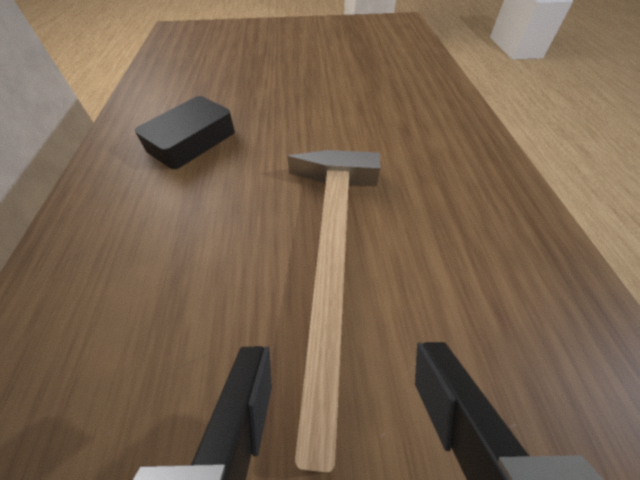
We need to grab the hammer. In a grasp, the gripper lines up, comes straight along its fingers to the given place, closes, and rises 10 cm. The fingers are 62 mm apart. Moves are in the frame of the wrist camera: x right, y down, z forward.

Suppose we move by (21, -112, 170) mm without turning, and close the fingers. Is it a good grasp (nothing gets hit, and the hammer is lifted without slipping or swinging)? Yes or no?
Yes

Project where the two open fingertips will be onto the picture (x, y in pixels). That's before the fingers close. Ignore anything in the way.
(320, 180) and (383, 179)

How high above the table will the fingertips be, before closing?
15 mm
